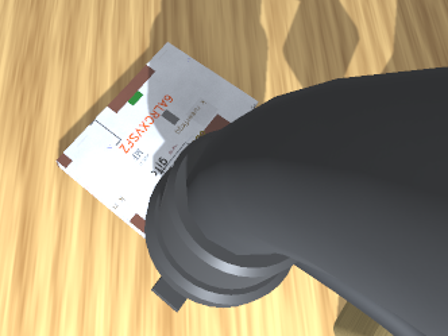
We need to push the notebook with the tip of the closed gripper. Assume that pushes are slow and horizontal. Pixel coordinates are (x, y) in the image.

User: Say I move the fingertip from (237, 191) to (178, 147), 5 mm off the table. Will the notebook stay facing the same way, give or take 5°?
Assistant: Yes.
